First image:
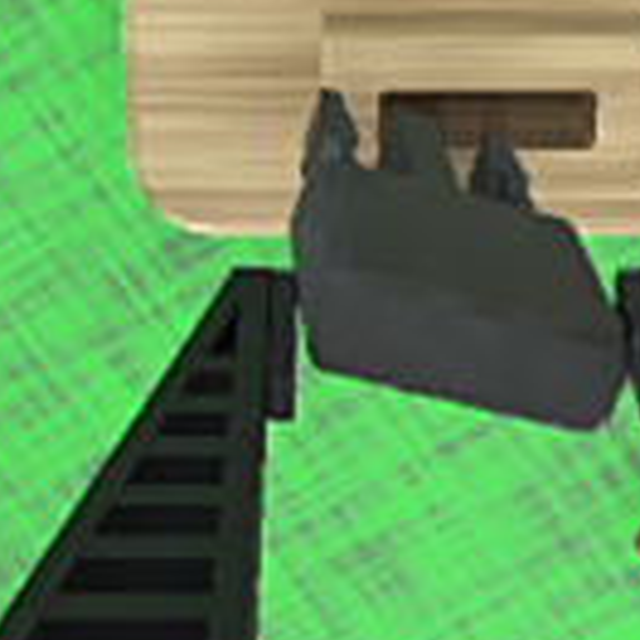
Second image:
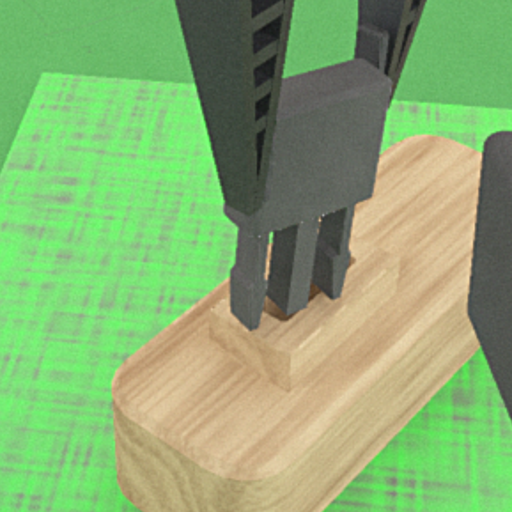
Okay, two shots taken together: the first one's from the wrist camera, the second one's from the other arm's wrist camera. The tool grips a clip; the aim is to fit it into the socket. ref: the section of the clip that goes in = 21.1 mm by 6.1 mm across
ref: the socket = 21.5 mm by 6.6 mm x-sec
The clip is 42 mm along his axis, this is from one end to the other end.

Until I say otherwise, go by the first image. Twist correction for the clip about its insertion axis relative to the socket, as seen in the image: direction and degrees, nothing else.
counterclockwise 18°
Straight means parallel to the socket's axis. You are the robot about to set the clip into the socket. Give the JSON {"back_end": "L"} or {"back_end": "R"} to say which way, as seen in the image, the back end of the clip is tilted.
{"back_end": "R"}
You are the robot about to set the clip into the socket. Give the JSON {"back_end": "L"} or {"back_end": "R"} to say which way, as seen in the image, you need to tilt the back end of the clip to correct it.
{"back_end": "L"}
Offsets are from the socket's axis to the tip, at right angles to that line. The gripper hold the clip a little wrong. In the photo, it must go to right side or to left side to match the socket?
Right side
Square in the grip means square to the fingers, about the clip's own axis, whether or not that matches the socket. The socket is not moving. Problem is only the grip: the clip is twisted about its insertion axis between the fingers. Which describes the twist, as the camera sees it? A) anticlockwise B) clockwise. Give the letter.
B
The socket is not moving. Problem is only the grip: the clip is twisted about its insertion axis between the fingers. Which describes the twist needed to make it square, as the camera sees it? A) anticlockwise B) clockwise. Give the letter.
A
